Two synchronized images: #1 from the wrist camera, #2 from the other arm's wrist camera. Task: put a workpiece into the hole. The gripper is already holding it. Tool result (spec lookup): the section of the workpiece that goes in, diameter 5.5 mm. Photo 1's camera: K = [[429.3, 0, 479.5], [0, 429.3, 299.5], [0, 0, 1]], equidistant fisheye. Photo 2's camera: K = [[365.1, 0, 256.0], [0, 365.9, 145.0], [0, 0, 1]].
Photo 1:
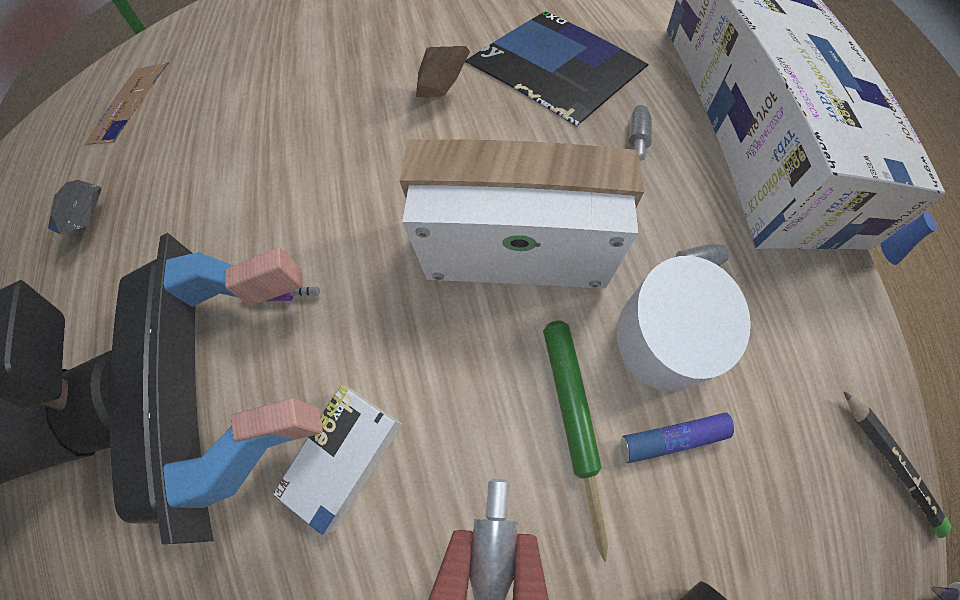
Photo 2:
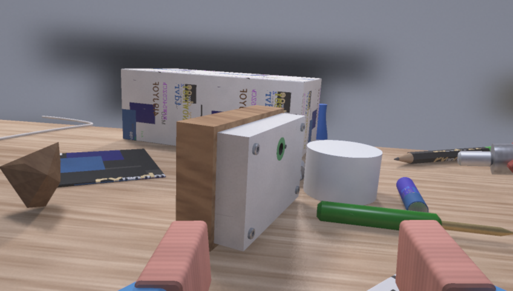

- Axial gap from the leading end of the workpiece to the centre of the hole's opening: 71.6 mm
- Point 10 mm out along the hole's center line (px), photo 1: x=518, y=272
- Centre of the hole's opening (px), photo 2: x=280, y=148
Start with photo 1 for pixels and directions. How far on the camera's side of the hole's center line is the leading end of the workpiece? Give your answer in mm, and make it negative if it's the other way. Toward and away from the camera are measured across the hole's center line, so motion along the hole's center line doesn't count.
7.4
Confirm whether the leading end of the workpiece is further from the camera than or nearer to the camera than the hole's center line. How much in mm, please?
7.4 mm nearer
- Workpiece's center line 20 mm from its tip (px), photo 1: x=493, y=553
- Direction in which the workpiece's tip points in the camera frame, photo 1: [0.08, -0.89, 0.46]
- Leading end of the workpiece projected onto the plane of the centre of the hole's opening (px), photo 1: x=513, y=232
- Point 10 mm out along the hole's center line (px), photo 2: x=301, y=152
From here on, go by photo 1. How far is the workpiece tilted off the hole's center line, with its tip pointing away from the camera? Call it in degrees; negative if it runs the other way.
7.7
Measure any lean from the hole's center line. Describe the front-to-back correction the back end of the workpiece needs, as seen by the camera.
Leaning away from the camera
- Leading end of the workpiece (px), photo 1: x=499, y=479
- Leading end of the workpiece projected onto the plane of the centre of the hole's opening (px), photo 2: x=280, y=134
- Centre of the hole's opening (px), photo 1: x=519, y=243
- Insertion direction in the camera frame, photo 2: [-0.91, -0.14, 0.39]
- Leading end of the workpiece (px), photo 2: x=458, y=158
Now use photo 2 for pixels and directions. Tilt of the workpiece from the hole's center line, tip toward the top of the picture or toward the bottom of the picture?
Down
